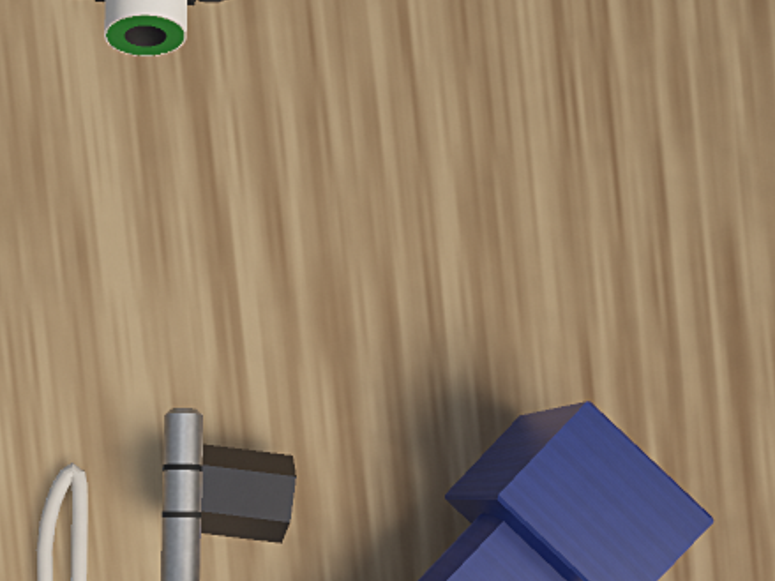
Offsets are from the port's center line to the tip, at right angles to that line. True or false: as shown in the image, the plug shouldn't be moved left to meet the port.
False
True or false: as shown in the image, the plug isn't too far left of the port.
True
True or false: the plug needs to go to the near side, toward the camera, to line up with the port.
True
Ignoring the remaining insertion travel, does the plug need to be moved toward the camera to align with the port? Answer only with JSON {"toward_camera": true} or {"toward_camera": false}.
{"toward_camera": true}
